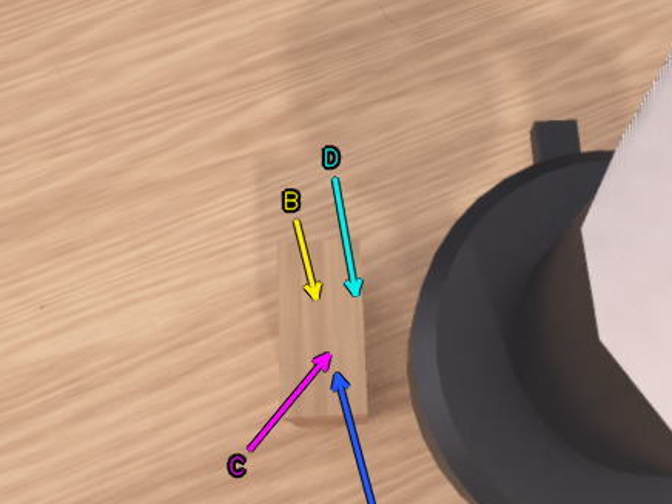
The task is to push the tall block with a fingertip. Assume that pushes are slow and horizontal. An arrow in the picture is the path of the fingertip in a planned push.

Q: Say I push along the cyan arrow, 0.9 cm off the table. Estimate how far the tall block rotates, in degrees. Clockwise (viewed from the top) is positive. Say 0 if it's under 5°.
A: 10
